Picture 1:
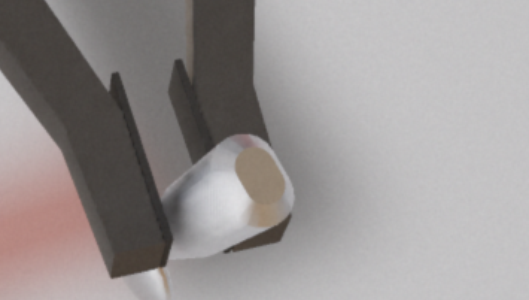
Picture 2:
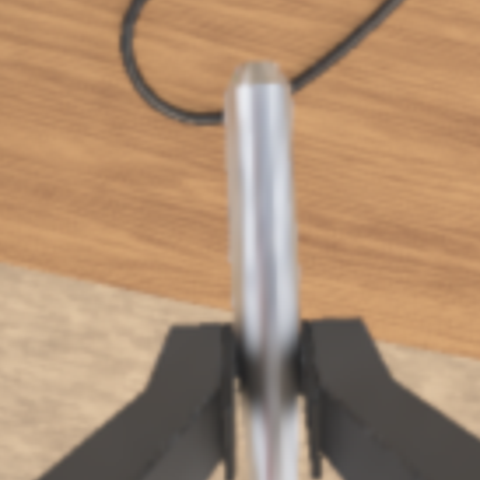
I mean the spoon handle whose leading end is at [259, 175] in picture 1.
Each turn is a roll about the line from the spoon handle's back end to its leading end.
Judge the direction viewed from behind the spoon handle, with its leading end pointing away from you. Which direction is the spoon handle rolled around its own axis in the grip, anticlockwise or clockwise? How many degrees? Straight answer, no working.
15.2° clockwise
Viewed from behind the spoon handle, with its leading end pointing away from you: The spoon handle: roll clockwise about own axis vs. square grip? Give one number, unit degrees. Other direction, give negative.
15.2
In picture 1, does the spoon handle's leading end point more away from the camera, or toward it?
Toward
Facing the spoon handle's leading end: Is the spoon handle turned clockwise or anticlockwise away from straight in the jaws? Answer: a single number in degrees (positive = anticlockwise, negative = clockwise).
15.2
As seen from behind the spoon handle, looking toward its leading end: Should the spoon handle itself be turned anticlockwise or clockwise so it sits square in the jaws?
Anticlockwise
